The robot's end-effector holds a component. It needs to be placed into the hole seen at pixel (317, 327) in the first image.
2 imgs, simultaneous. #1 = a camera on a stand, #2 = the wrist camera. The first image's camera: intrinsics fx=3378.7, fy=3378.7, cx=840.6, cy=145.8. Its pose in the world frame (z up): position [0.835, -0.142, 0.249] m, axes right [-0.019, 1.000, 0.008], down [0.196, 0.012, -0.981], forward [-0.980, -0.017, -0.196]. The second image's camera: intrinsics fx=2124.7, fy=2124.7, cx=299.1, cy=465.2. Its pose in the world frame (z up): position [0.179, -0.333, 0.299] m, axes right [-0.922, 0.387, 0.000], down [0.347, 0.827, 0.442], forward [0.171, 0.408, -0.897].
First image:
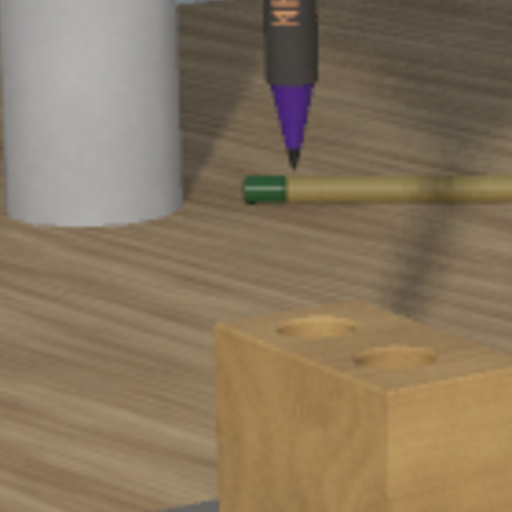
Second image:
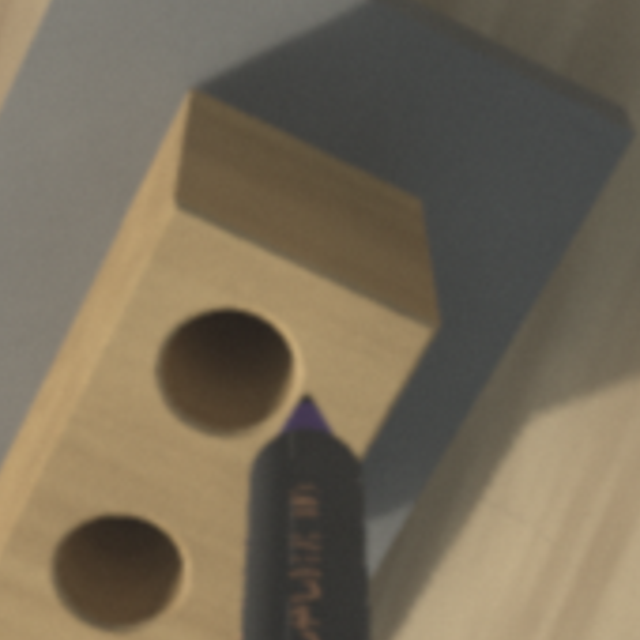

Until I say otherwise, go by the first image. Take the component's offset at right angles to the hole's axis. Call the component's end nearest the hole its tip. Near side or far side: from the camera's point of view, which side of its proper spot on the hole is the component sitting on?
Far side
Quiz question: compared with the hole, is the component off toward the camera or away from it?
Away from it
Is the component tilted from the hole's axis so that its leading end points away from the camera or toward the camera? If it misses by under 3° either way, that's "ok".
ok
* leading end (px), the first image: (294, 168)
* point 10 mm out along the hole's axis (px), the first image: (316, 275)
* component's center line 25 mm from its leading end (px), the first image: (291, 38)
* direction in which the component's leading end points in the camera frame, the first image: [-0.01, 0.98, 0.20]
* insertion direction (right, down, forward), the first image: [-0.01, 0.98, 0.20]
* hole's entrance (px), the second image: (228, 372)
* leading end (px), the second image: (306, 397)
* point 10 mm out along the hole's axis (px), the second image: (225, 411)
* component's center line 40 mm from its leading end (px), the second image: (305, 615)
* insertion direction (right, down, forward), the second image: [0.00, -0.44, 0.90]
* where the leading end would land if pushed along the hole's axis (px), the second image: (305, 288)
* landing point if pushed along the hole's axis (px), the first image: (297, 311)
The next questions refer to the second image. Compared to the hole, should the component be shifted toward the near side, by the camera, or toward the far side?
Toward the far side, 10.0 mm.
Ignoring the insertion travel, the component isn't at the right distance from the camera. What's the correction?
Move it farther from the camera.
